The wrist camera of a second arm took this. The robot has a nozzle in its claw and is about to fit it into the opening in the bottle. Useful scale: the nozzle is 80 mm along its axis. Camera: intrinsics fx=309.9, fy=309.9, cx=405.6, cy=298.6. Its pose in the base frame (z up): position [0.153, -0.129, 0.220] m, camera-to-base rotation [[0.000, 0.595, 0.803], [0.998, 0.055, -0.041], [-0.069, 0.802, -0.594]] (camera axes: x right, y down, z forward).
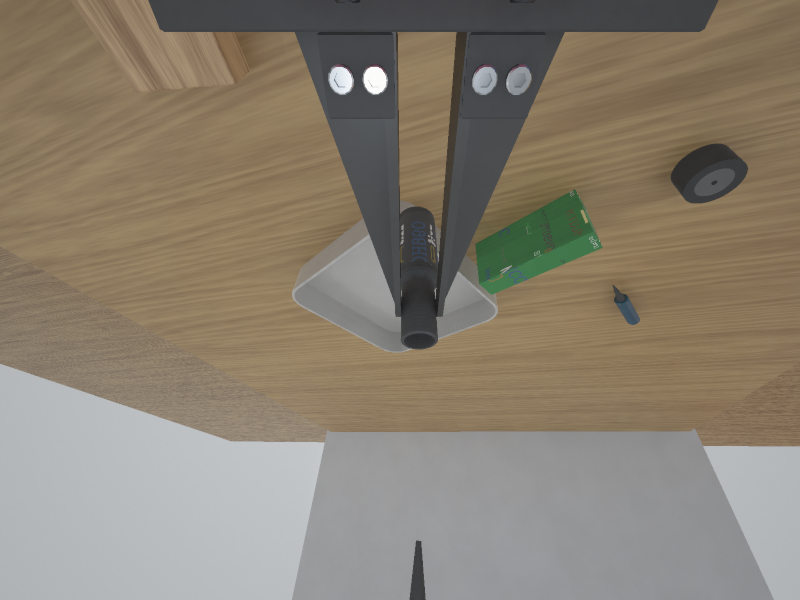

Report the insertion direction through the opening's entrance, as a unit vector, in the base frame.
[0.00, -0.07, -1.00]
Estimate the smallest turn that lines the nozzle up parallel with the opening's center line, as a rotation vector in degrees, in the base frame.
[-2, -2, 0]
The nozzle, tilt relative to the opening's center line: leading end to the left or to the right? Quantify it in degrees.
Right, 3 degrees
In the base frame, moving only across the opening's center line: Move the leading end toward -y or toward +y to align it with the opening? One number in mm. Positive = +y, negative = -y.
2
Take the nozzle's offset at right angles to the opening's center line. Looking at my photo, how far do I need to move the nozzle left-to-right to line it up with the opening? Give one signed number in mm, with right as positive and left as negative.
+2 mm
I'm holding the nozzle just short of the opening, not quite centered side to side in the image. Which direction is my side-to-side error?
Leftward.
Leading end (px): [418, 540]
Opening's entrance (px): [419, 341]
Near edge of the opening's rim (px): [419, 333]
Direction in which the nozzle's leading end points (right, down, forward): [0.04, -0.82, 0.57]
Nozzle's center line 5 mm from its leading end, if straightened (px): [419, 563]
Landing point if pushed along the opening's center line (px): [414, 341]
